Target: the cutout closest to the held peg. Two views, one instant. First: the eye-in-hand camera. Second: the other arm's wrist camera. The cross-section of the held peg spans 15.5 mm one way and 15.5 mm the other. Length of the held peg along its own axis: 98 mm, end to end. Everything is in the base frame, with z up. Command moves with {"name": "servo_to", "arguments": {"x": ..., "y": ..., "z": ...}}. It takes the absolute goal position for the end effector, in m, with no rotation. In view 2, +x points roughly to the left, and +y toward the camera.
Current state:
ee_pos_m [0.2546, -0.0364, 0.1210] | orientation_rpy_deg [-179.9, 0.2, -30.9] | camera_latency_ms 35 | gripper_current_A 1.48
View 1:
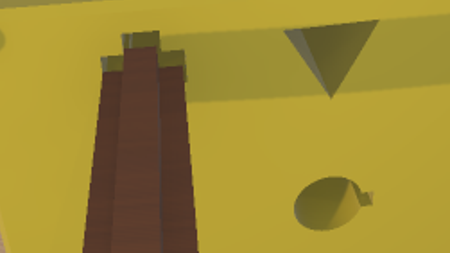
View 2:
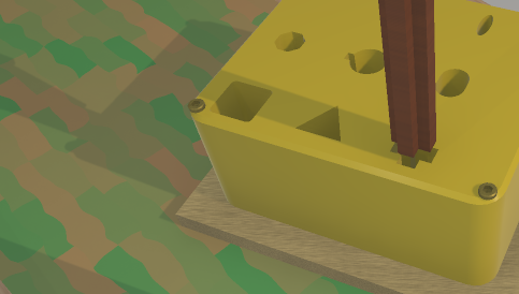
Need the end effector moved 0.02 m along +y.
{"name": "servo_to", "arguments": {"x": 0.2546, "y": -0.0164, "z": 0.1210}}

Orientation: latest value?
[-179.9, 0.2, -30.9]
